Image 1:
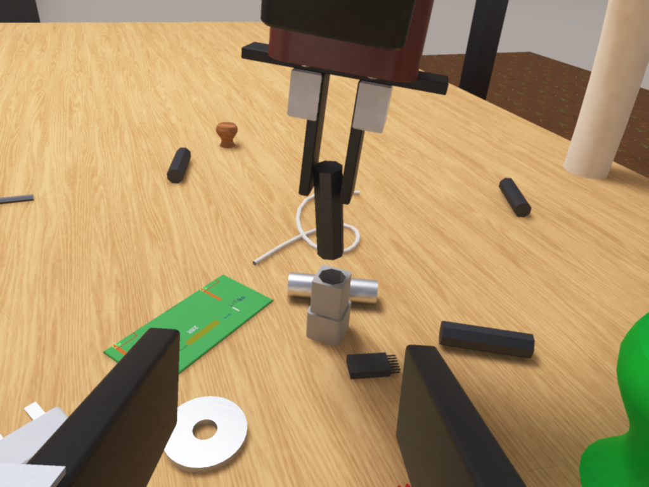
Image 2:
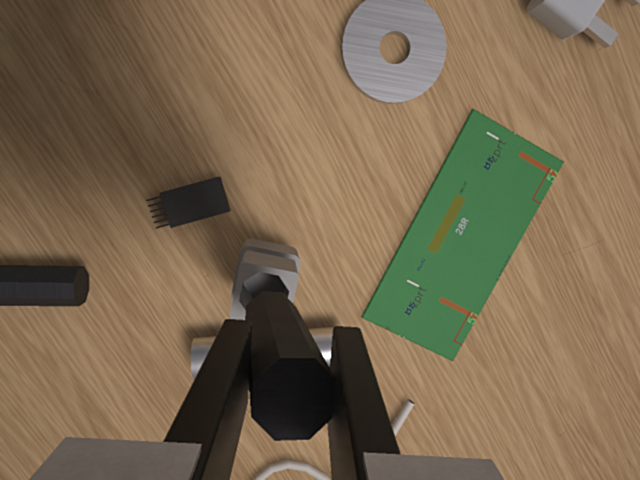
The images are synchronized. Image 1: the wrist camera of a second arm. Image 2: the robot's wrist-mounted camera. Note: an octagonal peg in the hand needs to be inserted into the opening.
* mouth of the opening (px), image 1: (332, 276)
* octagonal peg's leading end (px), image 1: (330, 252)
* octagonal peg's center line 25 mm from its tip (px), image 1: (329, 220)
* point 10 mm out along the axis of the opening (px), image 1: (333, 264)
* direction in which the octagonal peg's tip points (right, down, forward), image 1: [0.03, 0.82, 0.57]
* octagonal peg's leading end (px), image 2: (270, 316)
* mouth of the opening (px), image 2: (264, 296)
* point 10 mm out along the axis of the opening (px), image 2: (263, 303)
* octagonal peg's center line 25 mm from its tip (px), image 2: (277, 340)
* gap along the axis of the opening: 17.7 mm
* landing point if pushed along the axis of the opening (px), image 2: (271, 301)
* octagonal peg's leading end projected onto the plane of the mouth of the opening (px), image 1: (328, 274)

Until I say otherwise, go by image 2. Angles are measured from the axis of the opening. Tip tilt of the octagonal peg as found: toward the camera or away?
As found, the tip is tilted 3° away from the camera.

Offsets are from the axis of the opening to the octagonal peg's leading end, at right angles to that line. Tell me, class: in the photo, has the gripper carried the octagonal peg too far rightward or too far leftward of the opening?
It has carried it too far rightward.

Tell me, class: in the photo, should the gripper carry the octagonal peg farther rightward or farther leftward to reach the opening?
It should carry it farther leftward.

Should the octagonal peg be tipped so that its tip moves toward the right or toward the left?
Its tip should move toward the right.

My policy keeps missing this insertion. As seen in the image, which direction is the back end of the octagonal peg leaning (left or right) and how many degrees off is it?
Right, 5 degrees

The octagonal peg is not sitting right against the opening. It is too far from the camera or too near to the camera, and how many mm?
Too far from the camera, by 1.9 mm.

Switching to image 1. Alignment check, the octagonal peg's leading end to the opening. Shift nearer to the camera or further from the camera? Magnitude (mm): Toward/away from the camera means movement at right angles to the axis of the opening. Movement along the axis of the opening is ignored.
2.3 mm nearer
